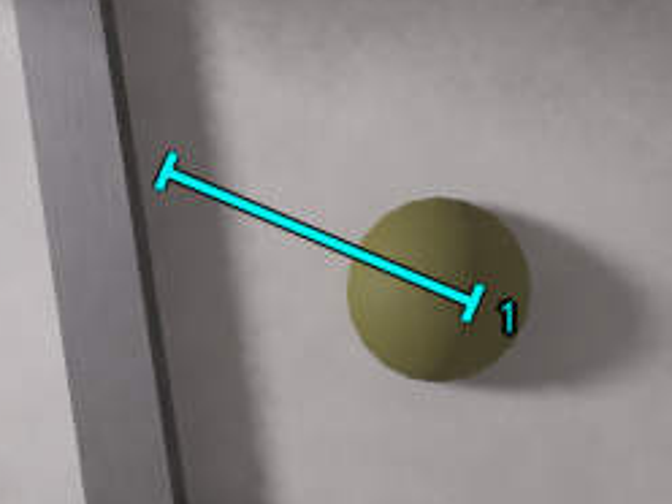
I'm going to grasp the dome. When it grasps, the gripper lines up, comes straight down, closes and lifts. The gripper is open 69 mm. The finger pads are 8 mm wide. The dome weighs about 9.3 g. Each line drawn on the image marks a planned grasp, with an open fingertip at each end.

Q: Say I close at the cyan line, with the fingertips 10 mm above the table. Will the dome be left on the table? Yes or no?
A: Yes
